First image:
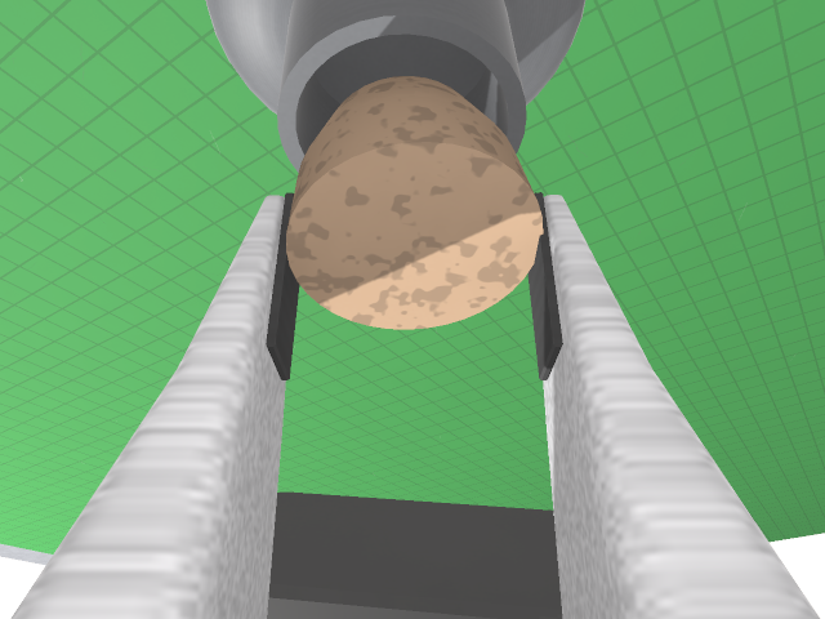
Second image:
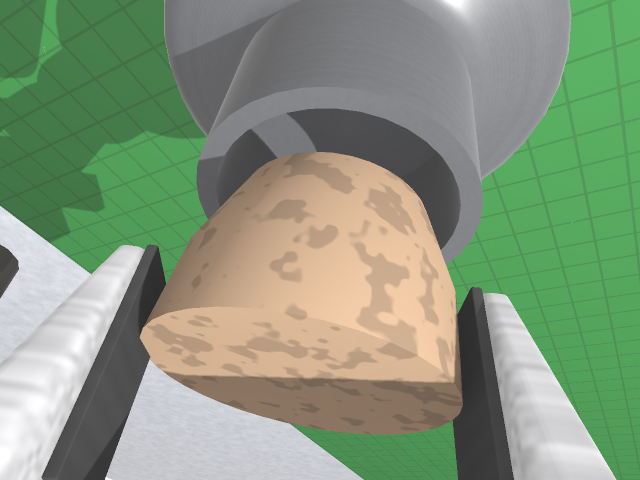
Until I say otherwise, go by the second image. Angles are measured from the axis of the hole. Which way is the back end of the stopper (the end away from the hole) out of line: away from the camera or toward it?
Away from the camera
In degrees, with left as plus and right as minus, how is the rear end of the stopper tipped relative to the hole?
+3°
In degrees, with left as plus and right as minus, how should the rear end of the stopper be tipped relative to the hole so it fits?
-3°
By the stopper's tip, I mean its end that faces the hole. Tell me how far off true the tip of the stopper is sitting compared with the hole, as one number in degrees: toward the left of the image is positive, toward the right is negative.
-3°
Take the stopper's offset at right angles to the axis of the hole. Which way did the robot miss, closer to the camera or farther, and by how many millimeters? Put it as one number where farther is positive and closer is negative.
-1 mm
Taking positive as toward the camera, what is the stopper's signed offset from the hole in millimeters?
+1 mm
